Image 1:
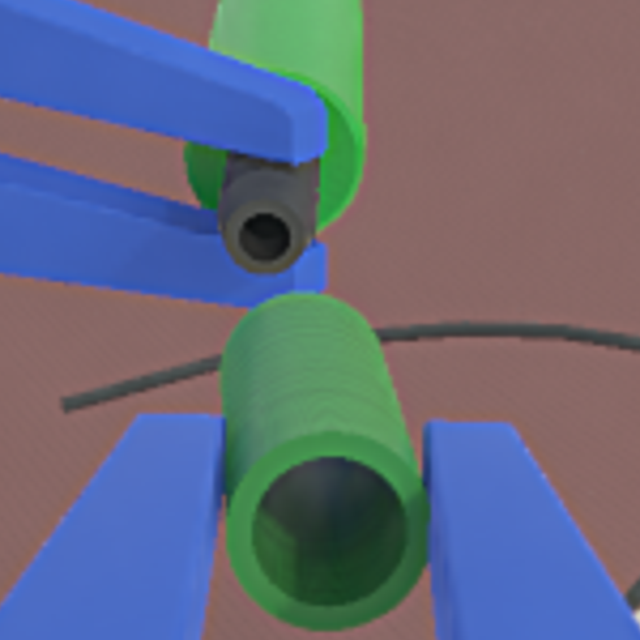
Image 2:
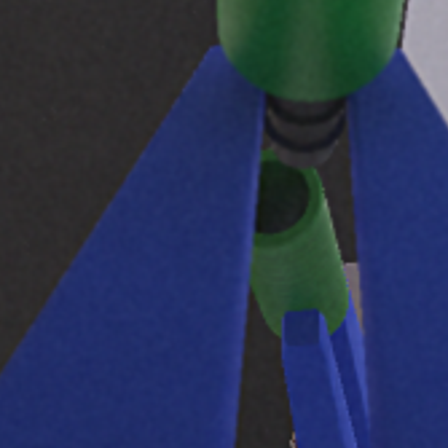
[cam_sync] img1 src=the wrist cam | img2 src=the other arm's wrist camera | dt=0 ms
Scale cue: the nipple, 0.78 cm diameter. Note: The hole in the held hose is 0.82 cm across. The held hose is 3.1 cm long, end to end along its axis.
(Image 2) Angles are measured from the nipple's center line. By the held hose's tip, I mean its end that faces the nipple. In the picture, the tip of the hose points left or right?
left
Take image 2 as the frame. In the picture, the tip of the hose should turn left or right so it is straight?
right
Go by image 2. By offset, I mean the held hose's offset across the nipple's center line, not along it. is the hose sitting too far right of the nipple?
no
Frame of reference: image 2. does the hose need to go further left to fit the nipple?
no
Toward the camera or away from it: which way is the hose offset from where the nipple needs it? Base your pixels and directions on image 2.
Away
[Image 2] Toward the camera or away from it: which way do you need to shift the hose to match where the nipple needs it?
Toward
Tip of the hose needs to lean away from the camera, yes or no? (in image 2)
Yes
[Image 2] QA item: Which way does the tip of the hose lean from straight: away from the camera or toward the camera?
The tip leans 4° toward the camera.
